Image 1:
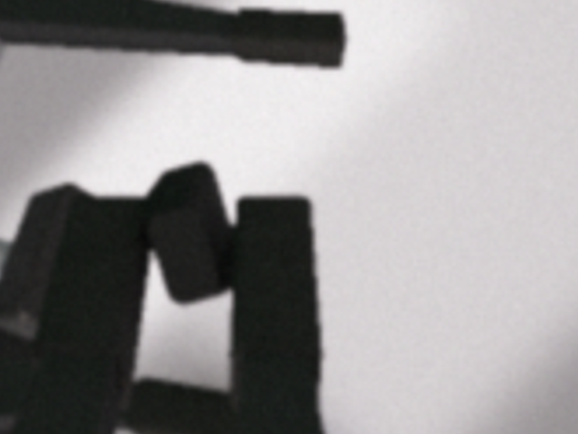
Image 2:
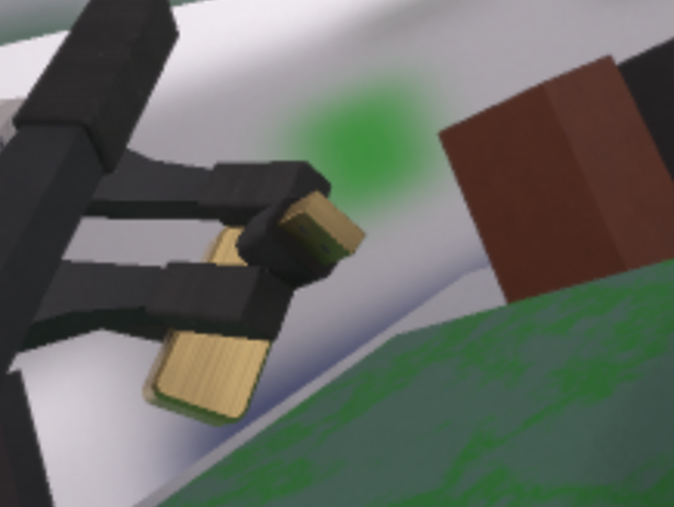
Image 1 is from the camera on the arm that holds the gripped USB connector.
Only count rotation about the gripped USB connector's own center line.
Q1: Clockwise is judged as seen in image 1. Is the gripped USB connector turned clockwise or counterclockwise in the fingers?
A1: counterclockwise
